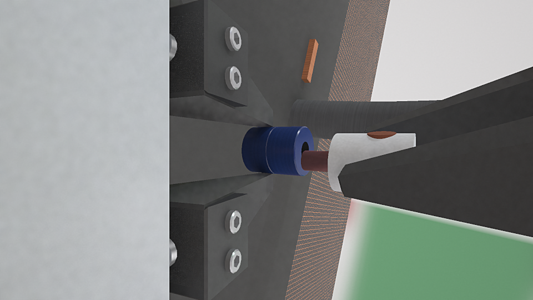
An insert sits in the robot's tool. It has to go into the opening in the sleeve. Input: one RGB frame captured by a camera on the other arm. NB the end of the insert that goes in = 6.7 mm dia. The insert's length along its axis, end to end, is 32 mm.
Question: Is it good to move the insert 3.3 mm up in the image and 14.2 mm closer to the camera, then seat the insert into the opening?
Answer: Not yet. That move goes the wrong way. Move the insert 3.3 mm up in the image and 14.2 mm farther from the camera. Then push it straight in.
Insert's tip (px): [304, 160]
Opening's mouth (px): [305, 151]
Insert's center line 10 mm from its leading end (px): [334, 162]
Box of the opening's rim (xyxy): [301, 141, 309, 161]
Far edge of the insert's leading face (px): [308, 160]
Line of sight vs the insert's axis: 67.1°
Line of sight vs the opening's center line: 67.1°
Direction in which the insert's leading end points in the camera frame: [-0.86, -0.03, 0.52]
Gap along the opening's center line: 5.9 mm
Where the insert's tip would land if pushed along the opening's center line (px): [288, 159]
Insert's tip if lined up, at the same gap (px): [319, 151]
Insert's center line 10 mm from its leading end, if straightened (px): [334, 162]
